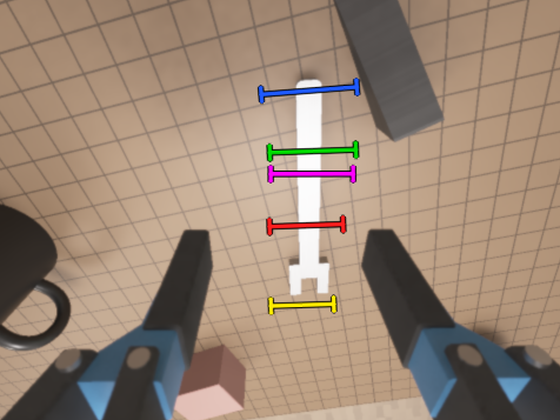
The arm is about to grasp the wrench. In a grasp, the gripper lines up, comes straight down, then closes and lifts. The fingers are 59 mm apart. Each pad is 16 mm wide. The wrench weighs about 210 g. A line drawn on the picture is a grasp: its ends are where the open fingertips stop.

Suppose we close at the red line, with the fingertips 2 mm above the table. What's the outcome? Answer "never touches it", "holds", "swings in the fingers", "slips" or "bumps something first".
holds
